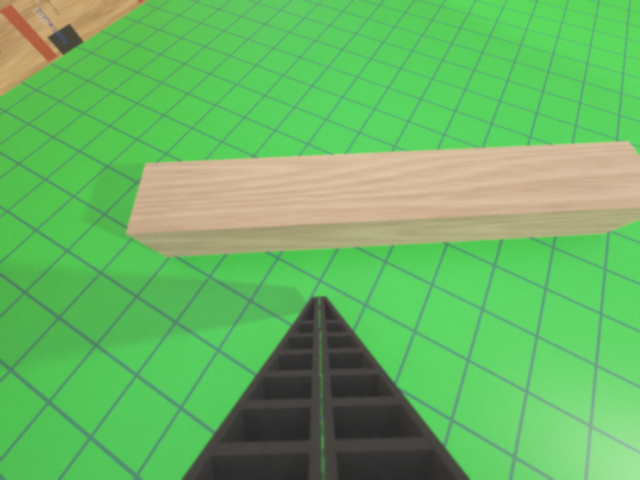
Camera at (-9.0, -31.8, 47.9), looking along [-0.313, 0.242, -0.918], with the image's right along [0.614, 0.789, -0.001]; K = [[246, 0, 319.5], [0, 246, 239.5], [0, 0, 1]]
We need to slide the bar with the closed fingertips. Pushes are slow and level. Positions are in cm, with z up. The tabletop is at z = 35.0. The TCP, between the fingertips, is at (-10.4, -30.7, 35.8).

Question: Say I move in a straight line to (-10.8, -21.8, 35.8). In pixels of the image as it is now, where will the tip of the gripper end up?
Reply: (438, 204)

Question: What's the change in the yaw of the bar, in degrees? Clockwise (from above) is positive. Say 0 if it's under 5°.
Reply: -9
